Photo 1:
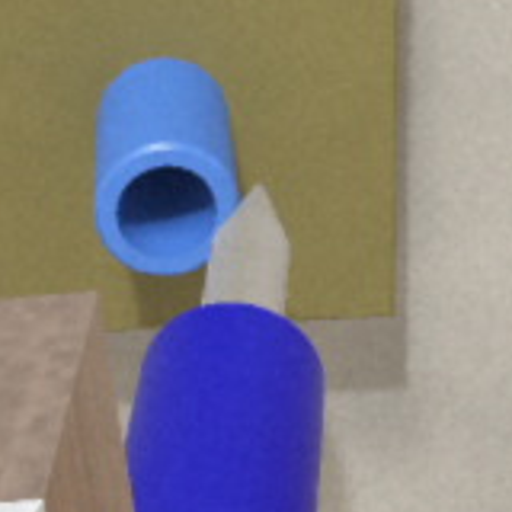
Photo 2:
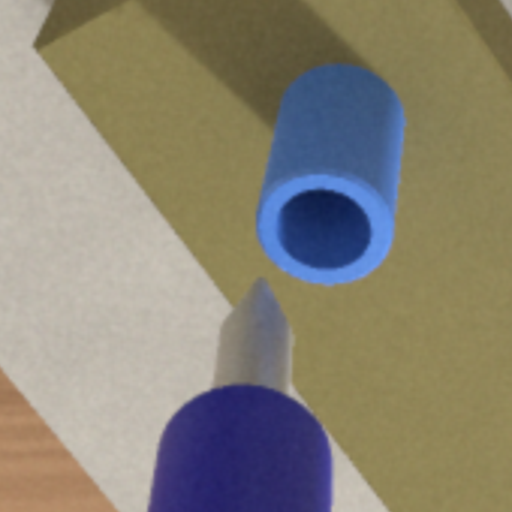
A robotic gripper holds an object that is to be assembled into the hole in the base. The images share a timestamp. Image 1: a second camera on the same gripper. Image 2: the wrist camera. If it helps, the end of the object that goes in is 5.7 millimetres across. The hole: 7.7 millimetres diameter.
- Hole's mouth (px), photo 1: (166,212)
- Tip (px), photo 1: (259,189)
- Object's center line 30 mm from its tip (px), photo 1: (224,441)
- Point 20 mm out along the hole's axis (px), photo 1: (172,354)
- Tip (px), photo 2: (261,281)
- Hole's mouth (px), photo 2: (323,229)
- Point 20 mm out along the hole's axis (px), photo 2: (295,398)
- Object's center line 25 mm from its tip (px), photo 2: (244,468)
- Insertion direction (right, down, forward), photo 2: [0.11, -0.38, 0.92]
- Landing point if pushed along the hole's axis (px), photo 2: (261,279)
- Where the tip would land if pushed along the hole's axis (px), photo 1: (258,188)
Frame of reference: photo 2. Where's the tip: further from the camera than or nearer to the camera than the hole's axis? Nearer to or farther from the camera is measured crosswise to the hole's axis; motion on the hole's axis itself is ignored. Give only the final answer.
Further
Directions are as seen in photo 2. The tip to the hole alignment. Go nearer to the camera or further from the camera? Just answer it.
Nearer
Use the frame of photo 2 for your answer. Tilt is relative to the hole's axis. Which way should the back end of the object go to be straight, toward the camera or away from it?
Away from the camera, by 8°.
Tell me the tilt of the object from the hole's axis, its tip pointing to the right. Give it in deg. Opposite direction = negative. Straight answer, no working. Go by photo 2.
-3
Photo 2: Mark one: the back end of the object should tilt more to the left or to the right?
left
